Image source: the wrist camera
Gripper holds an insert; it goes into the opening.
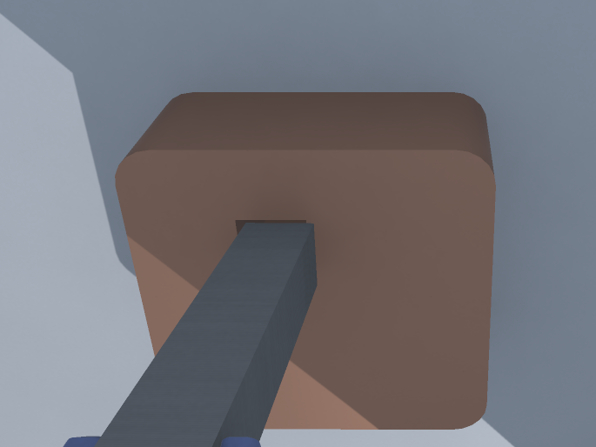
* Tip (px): x=282, y=253
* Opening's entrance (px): x=274, y=249
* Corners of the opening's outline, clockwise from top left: x=235, y=219, x=306, y=219, x=311, y=277, x=243, y=277
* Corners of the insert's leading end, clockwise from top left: x=246, y=222, x=314, y=222, x=317, y=284, x=251, y=283
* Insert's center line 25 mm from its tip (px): x=248, y=320
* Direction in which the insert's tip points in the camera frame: [0.03, -0.30, 0.95]
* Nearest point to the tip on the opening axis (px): x=271, y=256
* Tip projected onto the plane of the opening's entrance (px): x=284, y=246
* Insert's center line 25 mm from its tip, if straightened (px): x=254, y=341
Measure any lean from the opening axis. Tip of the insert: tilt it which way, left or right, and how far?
4.6° to the left
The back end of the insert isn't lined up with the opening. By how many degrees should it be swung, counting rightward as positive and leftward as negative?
+4.6°
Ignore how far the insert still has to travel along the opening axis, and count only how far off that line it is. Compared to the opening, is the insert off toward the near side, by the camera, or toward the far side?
Toward the near side, 1.4 mm.
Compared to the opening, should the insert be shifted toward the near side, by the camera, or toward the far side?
Toward the far side, 1.4 mm.
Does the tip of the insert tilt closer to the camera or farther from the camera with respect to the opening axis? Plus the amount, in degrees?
8.8° farther
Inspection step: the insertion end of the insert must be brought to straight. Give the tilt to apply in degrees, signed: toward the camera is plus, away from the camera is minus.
8.8°
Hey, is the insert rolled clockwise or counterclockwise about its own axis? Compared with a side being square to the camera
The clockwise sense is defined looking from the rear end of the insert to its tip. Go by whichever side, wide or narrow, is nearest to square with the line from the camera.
Counterclockwise
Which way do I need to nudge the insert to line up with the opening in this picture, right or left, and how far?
Left, 1.8 mm
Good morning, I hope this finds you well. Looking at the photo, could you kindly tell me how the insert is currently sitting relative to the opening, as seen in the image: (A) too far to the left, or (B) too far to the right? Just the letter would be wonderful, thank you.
B
